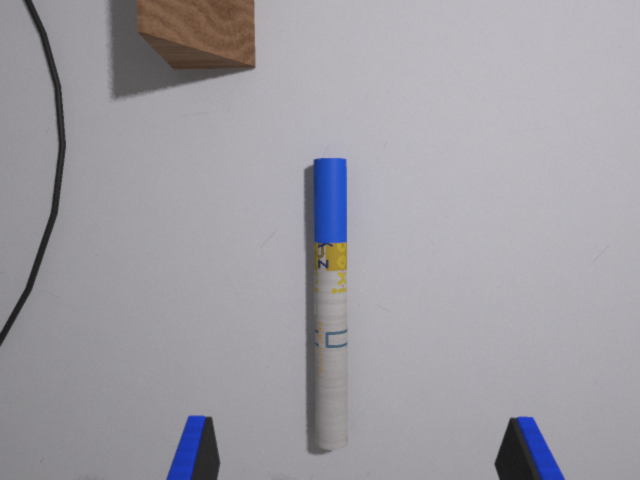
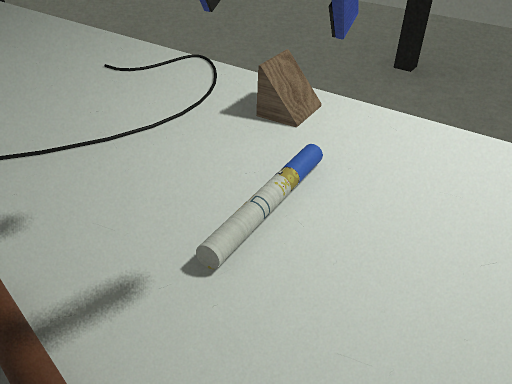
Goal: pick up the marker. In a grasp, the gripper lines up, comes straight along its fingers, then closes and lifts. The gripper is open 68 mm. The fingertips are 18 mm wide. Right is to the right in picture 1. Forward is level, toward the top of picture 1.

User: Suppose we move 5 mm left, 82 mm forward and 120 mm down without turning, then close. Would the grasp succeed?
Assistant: Yes

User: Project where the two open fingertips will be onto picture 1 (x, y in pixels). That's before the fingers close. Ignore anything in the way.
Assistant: (257, 157) and (398, 158)

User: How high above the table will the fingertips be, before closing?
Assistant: 9 mm

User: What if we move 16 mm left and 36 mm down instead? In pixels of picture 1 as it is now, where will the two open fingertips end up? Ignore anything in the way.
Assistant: (189, 387) and (406, 388)

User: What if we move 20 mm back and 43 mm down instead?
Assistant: (245, 438) and (450, 439)

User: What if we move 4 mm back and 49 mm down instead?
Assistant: (247, 385) and (445, 386)

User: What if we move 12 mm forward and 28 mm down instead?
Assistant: (236, 354) and (465, 355)

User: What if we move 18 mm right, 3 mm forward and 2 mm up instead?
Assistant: (292, 432) and (582, 433)

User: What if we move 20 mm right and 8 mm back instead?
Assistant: (298, 474) and (581, 475)

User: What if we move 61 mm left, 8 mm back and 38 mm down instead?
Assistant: (50, 409) and (264, 410)
